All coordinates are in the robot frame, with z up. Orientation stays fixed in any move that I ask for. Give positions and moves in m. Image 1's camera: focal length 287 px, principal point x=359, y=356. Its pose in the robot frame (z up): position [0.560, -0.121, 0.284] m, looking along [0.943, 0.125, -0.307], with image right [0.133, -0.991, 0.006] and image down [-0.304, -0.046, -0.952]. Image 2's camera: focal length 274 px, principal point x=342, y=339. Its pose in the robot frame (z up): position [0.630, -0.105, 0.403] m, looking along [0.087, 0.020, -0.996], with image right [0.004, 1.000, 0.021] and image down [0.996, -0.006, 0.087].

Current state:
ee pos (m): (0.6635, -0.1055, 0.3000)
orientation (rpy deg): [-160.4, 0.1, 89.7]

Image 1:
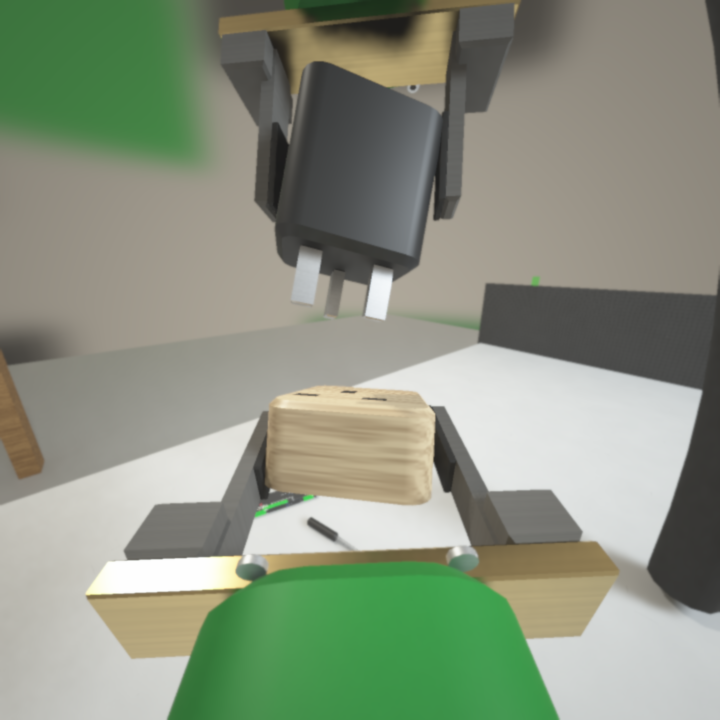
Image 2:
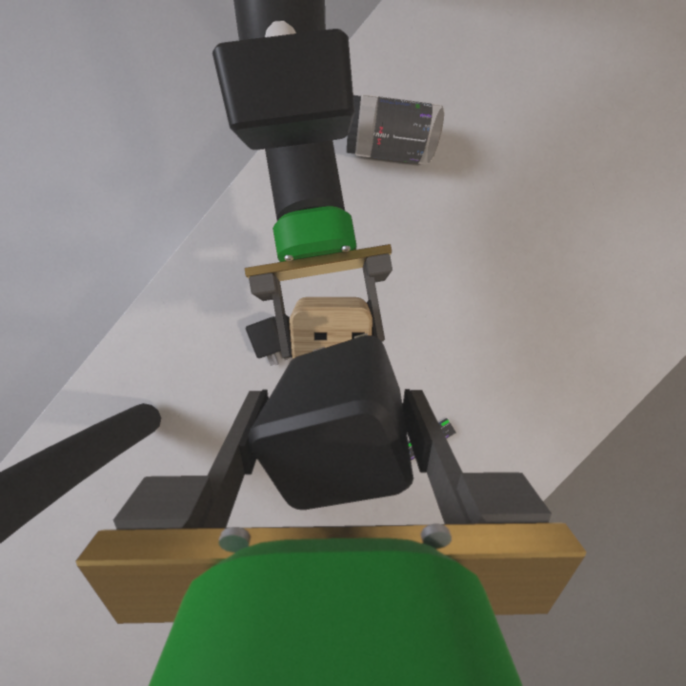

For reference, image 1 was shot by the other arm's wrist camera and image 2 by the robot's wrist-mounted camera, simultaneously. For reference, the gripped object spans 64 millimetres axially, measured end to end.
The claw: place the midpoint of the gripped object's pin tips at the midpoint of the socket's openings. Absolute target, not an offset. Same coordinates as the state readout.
(0.6620, -0.1096, 0.2726)
